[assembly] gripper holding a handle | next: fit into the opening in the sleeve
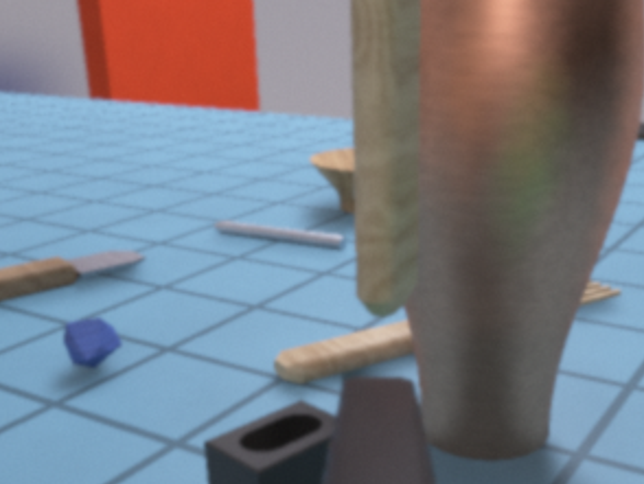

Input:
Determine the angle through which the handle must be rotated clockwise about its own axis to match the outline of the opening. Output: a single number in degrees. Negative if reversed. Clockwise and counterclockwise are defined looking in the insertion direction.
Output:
21
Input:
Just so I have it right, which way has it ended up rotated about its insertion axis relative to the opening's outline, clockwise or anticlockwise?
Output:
Anticlockwise
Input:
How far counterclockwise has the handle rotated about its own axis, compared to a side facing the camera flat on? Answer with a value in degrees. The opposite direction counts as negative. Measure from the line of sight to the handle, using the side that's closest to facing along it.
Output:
-22
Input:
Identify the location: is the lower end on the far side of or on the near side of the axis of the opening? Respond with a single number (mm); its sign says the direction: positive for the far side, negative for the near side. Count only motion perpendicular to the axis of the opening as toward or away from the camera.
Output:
5
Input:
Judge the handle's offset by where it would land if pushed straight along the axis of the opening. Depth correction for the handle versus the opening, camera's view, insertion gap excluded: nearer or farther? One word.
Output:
nearer
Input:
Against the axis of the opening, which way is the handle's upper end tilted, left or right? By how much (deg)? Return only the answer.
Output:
0°
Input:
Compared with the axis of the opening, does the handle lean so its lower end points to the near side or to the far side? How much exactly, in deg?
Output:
far side, 1°
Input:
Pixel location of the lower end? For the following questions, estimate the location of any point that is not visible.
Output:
(387, 307)
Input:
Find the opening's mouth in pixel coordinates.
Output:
(281, 432)
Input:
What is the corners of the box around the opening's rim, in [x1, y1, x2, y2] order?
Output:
[239, 413, 322, 452]
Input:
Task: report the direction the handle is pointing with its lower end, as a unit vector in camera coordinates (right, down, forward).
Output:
[0.01, 0.91, 0.41]
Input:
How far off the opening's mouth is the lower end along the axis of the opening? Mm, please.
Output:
24 mm
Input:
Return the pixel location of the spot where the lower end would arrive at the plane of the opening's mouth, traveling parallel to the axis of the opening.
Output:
(387, 417)
